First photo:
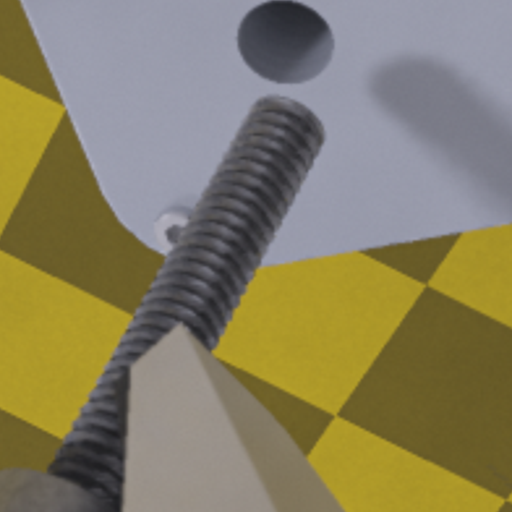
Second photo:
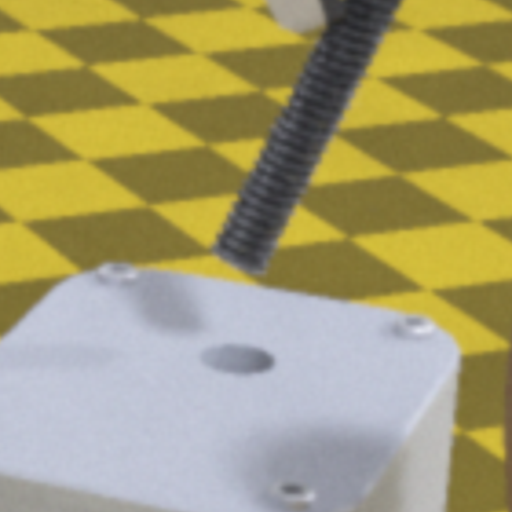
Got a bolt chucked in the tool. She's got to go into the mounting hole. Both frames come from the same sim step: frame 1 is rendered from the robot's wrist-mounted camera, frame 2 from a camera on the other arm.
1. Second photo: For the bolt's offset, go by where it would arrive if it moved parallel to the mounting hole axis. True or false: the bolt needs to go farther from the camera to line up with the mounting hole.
False
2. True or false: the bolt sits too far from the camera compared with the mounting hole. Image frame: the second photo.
True
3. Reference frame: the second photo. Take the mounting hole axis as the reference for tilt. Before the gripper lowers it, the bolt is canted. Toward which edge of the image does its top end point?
Right
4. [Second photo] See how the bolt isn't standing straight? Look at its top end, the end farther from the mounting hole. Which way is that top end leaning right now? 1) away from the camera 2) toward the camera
1
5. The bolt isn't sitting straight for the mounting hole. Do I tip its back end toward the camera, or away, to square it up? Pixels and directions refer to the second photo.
Toward
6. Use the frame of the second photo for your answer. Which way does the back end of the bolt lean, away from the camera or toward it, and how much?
Away from the camera, 6 degrees.
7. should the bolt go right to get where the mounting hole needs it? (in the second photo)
yes
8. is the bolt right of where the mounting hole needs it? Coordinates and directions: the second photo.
no
